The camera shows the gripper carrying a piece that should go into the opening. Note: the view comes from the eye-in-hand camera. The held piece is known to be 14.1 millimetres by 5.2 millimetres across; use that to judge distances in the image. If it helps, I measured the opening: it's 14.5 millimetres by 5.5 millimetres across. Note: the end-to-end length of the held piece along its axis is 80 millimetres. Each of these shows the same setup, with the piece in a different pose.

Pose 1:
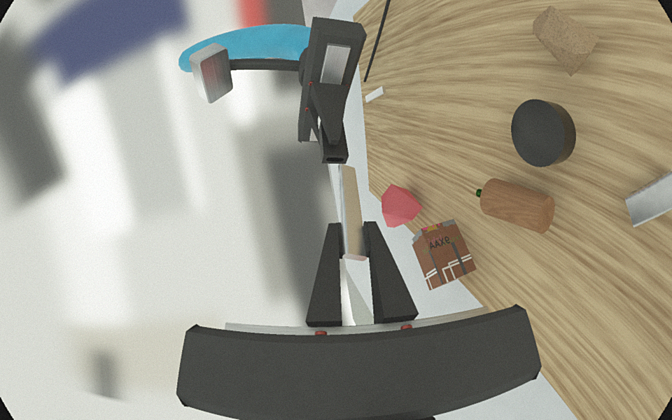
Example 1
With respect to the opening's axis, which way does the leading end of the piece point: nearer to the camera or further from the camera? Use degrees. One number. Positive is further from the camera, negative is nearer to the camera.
19
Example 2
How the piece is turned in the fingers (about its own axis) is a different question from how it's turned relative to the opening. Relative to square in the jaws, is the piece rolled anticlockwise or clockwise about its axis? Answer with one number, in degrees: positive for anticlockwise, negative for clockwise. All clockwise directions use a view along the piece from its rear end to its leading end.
-22
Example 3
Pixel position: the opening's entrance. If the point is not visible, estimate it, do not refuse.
(335, 159)
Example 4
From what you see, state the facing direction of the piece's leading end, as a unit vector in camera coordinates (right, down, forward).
[-0.03, -0.73, 0.68]

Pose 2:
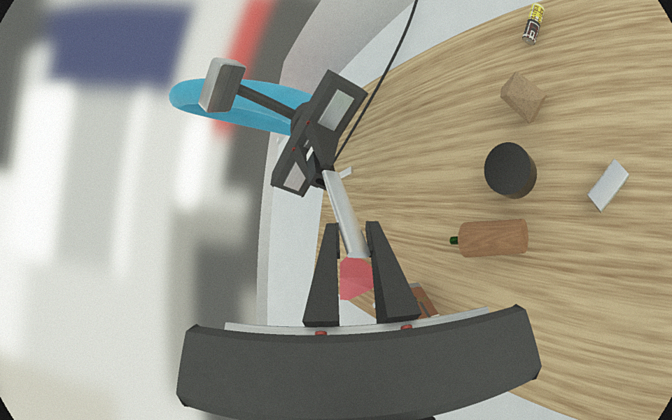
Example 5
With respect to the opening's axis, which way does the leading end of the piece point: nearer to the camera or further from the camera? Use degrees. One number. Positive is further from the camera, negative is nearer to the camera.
-3
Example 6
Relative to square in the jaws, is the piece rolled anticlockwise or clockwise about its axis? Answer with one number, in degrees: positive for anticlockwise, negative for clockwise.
-22
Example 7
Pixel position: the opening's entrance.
(323, 182)
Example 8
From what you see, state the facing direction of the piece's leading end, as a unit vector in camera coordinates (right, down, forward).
[-0.21, -0.66, 0.72]

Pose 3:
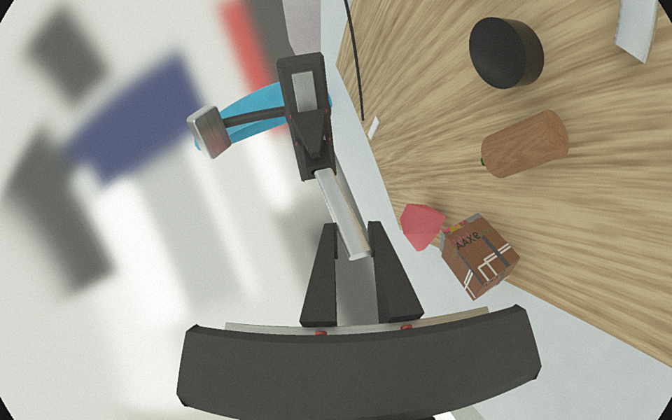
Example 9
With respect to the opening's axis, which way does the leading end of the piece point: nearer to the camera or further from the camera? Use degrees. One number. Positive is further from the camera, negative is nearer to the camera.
0
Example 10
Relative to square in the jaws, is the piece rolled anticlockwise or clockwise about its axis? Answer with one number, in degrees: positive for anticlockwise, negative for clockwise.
0
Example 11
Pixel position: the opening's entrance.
(319, 171)
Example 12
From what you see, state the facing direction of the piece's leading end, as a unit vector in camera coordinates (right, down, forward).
[-0.30, -0.68, 0.67]

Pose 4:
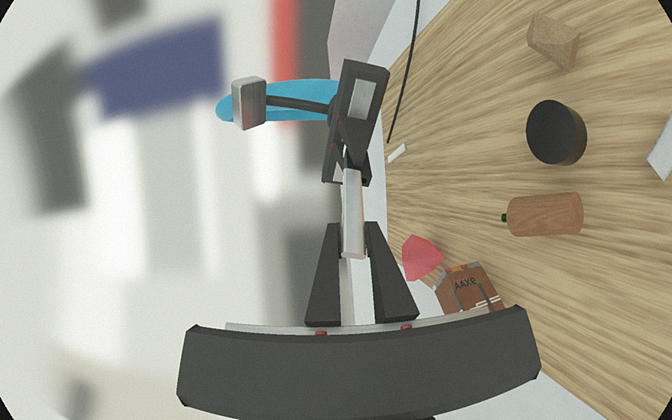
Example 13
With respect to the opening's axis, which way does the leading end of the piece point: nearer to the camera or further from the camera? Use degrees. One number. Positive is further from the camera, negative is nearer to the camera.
2
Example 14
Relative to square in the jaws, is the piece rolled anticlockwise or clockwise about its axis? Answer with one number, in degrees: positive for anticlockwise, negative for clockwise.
-14
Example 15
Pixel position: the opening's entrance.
(358, 180)
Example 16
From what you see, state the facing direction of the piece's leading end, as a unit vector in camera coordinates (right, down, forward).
[0.04, -0.68, 0.73]

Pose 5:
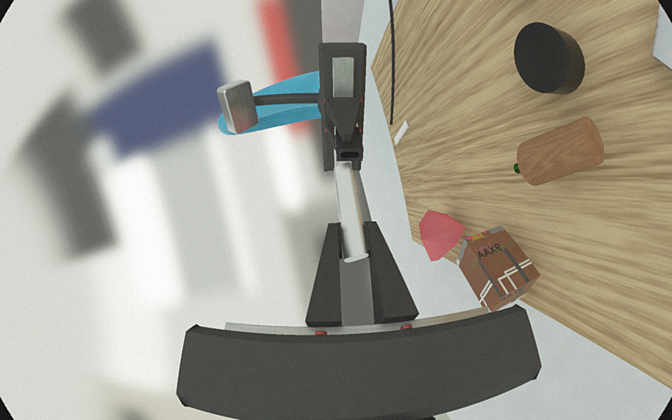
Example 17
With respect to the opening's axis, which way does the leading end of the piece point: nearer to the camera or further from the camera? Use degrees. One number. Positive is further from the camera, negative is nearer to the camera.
-4
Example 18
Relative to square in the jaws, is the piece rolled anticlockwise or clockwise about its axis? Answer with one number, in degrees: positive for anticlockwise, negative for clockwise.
23
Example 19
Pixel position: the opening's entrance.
(349, 154)
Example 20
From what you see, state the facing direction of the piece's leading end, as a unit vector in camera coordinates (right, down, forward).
[-0.08, -0.75, 0.66]

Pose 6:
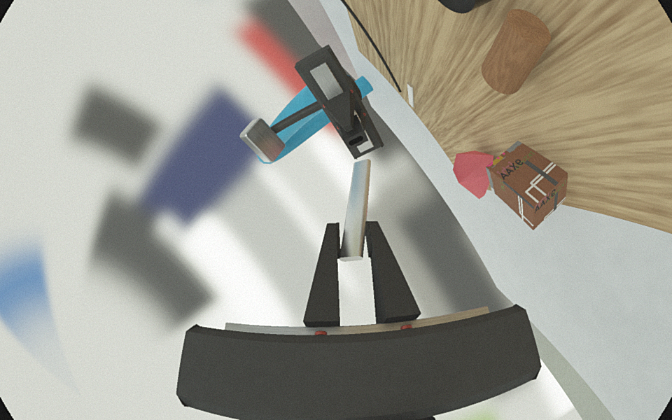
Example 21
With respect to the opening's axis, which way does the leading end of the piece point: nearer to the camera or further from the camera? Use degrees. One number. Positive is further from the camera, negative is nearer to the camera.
-3
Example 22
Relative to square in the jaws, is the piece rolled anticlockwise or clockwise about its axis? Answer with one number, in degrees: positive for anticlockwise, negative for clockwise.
26
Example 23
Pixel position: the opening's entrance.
(356, 140)
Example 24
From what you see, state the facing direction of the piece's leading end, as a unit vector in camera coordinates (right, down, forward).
[0.15, -0.79, 0.60]

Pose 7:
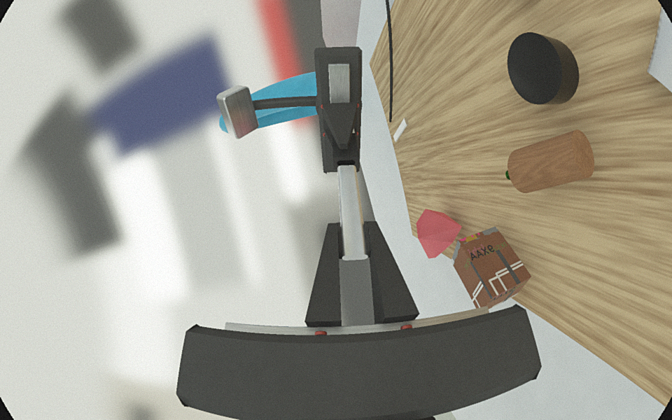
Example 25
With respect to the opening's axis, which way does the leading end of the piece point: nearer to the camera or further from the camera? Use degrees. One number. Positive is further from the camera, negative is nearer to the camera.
0
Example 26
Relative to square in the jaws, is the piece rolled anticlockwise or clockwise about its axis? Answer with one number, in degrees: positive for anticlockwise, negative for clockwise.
0
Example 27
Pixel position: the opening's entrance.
(346, 163)
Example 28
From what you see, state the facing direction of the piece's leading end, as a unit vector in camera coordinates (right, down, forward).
[-0.03, -0.73, 0.68]
